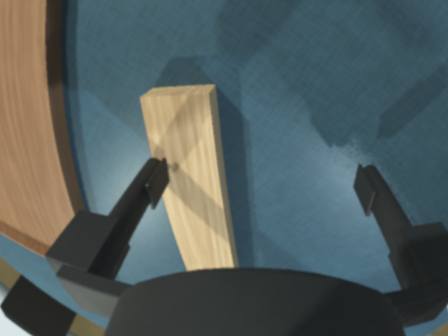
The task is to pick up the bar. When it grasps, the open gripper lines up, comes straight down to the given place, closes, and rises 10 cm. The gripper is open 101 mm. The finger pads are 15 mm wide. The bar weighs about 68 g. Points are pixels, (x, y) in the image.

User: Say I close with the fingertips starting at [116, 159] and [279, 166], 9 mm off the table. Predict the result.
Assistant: It's held firmly, and lifts cleanly.
